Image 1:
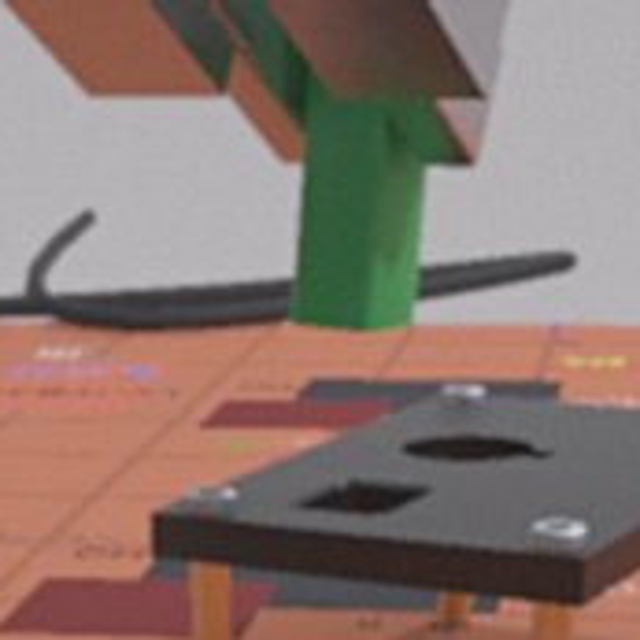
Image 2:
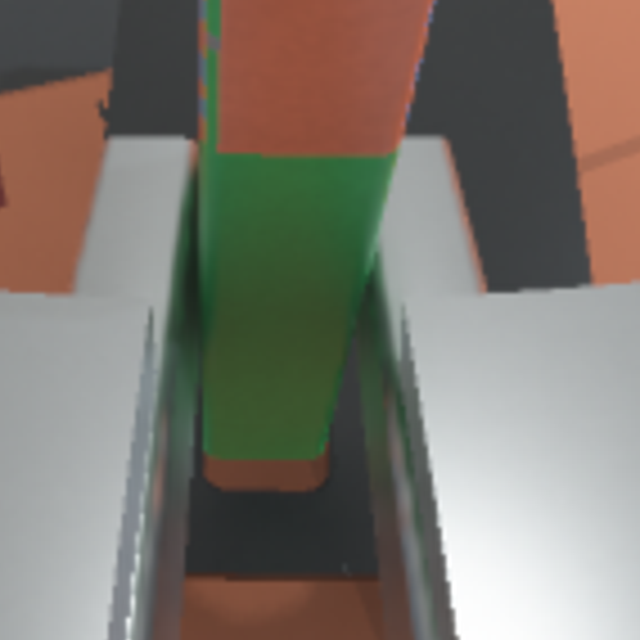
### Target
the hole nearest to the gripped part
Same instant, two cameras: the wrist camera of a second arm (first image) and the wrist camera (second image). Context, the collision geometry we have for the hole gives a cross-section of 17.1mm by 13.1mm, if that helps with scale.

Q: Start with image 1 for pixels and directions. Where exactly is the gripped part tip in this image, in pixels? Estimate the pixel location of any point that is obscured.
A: (352, 324)
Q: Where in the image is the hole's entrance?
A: (361, 497)
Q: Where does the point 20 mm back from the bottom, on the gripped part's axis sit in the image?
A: (367, 145)
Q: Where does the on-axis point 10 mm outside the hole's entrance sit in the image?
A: (362, 415)
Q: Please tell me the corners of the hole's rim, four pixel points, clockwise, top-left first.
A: (284, 506), (344, 479), (436, 488), (378, 515)
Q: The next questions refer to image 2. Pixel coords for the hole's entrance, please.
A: (266, 414)
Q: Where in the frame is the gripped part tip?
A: (262, 385)
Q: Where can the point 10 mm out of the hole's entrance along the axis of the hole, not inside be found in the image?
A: (265, 388)
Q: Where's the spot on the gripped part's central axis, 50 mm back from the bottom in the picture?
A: (295, 79)
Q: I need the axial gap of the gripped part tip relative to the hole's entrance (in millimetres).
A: 21 mm
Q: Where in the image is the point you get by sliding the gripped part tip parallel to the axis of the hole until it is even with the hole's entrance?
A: (265, 441)
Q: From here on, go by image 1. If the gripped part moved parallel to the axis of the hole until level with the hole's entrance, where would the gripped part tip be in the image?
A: (349, 502)
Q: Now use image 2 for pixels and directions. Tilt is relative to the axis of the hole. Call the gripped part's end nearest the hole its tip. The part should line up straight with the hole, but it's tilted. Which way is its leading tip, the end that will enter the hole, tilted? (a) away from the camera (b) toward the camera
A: b
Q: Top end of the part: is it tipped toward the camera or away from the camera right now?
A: away
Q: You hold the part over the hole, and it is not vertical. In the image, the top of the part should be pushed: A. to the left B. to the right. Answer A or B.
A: A
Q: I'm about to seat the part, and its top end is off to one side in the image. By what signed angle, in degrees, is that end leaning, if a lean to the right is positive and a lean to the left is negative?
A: 3°
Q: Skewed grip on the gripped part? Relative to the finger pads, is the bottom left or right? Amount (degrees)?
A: Left, 3 degrees
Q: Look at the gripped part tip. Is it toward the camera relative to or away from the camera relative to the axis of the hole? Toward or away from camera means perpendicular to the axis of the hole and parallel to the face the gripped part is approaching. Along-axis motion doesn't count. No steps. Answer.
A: Toward
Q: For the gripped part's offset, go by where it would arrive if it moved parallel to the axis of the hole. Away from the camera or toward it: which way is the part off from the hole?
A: toward
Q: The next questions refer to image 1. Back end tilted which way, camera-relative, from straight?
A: Away from the camera.
